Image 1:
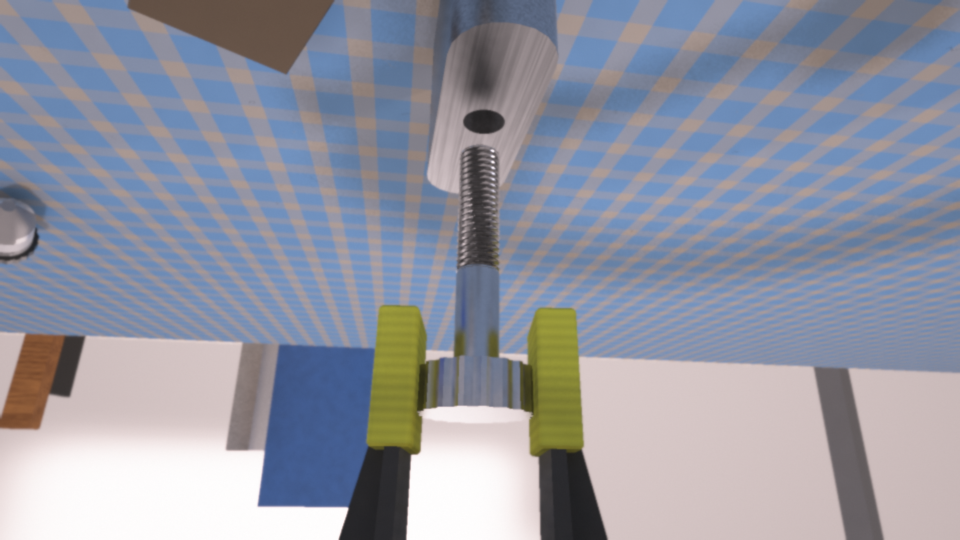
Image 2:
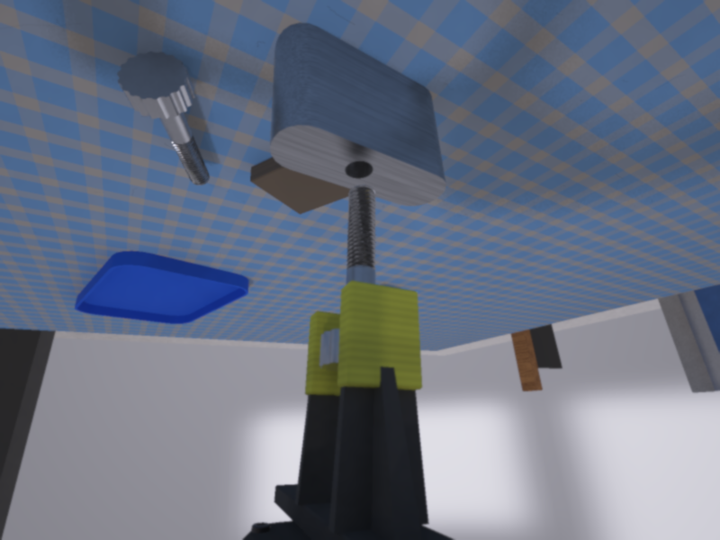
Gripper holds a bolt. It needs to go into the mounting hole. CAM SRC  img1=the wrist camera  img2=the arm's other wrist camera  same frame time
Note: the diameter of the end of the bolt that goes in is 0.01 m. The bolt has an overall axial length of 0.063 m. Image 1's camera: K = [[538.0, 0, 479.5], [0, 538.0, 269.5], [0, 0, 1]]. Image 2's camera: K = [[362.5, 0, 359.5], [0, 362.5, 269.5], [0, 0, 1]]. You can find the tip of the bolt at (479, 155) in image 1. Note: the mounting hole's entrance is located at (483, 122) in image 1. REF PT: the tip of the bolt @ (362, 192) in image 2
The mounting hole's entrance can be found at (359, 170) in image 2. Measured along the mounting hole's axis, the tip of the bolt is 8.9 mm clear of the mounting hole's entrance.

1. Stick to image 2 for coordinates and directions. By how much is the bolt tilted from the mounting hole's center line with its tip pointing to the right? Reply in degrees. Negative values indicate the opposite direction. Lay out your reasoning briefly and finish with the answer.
Tip at (362, 192)
30 mm back along its center line: (361, 267)
If it were straight, that would be at (366, 268)
The difference has a component of 5.7 px to the left
At about 2.99 px/mm, that's 5.7 / 2.99 = 1.9 mm
Its rear end leans asin(1.9 / 30) = 4° that way, so its tip points to the right
Final answer: 4
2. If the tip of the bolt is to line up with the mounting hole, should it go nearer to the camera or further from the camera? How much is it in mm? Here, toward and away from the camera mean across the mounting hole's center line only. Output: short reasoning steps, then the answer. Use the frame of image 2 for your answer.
Image 2: tip at (362, 192), mounting hole at (359, 170)
Image 1: tip at (479, 155), mounting hole at (483, 122)
Let g be the gap along the axis, d the offset away from image 2's camera, and s the offset to the right in image 2
s ≈ 0.6 mm
In image 2 it looks 7.9 mm out along the axis: 0.8 g + 0.6 d = 7.9
In image 1 it looks -0.9 mm across the axis (right is positive): -0.91 d + 0.42 s = -0.9
Solving: g = 8.9 mm, d = 1.3 mm
Final answer: 1.3 mm nearer
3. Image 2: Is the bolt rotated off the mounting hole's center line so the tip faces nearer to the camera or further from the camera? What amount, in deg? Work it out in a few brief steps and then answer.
Tip at (362, 192)
30 mm back along its center line: (361, 267)
If it were straight, that would be at (366, 268)
The difference has a component of 1.0 px nearer to the camera
At about 1.11 px/mm, that's 1.0 / 1.11 = 0.9 mm
Its rear end leans asin(0.9 / 30) = 2° that way, so its tip points further from the camera
Final answer: 2 degrees further
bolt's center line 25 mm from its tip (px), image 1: (478, 246)
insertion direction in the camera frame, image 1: [0.01, -0.95, 0.33]
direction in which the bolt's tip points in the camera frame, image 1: [0.01, -0.92, 0.39]
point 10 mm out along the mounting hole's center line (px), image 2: (360, 192)
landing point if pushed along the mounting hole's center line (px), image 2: (360, 172)
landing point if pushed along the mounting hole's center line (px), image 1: (480, 124)
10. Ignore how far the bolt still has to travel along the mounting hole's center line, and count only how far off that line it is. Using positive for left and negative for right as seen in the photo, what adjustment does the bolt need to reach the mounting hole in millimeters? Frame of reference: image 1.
-0.9 mm
